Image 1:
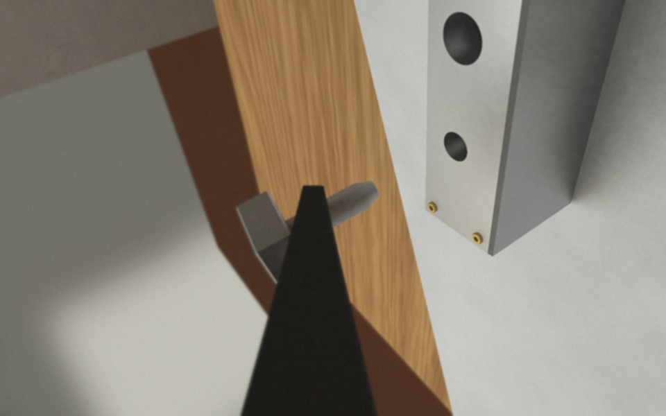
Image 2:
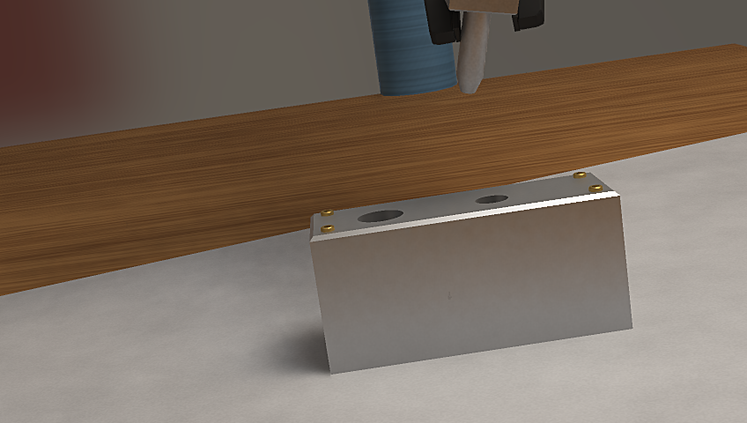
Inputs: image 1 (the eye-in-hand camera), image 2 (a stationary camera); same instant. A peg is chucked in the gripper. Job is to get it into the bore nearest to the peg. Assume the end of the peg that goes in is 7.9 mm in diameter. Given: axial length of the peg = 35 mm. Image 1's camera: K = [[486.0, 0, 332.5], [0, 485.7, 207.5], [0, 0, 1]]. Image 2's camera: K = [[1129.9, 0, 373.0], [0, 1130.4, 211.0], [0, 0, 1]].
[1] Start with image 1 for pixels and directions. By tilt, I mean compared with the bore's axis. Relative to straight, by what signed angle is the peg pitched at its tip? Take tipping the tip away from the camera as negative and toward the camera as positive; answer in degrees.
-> +17.1°
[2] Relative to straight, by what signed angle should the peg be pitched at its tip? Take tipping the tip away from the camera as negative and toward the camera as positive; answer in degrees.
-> -17.1°
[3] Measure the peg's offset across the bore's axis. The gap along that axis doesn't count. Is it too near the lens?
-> Yes
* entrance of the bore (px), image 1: [455, 146]
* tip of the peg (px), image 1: [374, 188]
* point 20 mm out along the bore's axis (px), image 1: [405, 173]
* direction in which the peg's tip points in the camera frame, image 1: [0.87, -0.48, 0.08]
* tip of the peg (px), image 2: [467, 91]
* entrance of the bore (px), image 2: [491, 199]
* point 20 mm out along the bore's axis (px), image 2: [483, 133]
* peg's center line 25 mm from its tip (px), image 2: [478, 6]
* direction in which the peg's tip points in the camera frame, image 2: [-0.08, 0.91, 0.41]
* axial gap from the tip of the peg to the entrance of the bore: 32.6 mm
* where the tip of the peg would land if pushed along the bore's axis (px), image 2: [481, 199]
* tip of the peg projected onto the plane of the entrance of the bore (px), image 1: [460, 141]
